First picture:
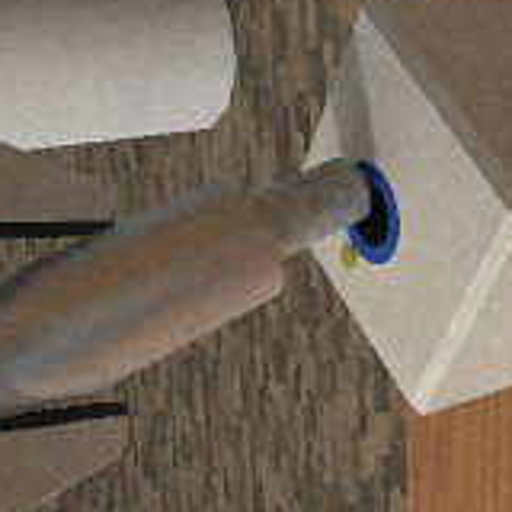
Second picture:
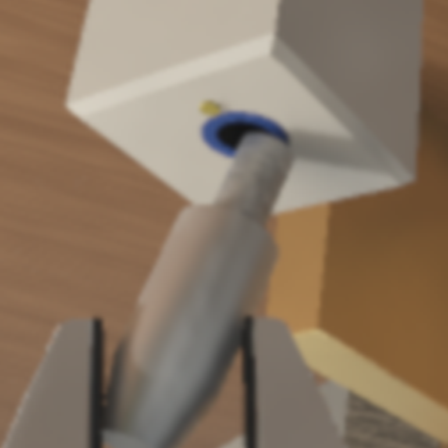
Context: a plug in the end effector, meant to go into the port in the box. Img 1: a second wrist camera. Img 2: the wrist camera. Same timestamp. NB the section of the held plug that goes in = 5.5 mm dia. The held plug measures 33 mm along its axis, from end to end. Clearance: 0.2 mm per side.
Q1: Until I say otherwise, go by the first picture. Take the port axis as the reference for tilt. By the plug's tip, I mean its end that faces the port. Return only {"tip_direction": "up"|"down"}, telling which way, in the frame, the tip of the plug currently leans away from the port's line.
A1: {"tip_direction": "up"}

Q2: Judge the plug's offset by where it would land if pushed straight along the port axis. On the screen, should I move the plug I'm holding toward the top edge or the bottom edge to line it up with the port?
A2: bottom

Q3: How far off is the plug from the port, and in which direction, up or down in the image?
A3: 2.6 mm up
